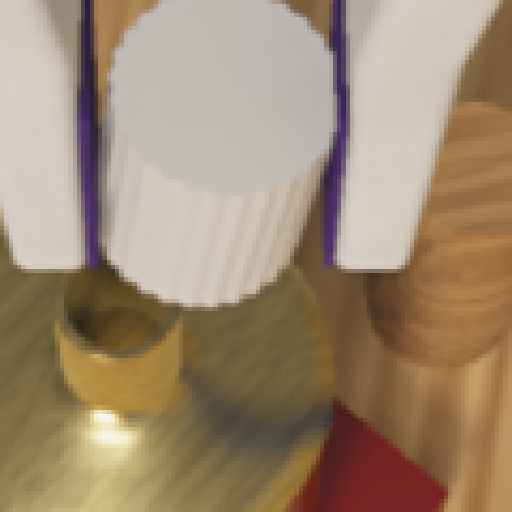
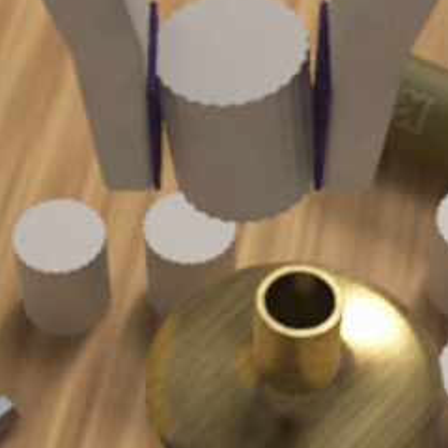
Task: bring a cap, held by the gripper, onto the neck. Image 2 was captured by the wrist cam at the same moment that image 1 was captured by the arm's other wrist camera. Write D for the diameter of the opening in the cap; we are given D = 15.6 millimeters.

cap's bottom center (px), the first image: x=197, y=209
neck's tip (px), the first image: x=117, y=300
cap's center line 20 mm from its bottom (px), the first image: x=221, y=112
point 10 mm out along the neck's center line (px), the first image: x=114, y=264
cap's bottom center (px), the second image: x=246, y=166
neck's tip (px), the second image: x=300, y=300
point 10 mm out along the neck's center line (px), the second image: x=302, y=261
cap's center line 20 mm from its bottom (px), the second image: x=232, y=68
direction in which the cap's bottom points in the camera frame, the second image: [0.11, 0.59, 0.80]
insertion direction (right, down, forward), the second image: [0.01, 0.60, 0.80]
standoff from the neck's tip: 28.9 mm
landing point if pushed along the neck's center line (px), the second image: x=244, y=287
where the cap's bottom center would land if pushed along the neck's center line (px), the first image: x=196, y=321
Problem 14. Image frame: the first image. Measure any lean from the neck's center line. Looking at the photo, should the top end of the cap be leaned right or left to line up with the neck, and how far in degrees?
Left, 6°
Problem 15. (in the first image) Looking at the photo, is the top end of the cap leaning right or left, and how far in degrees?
Right, 6°
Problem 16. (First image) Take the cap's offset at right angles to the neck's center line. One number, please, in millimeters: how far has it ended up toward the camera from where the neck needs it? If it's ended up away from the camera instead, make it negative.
+2.9 mm
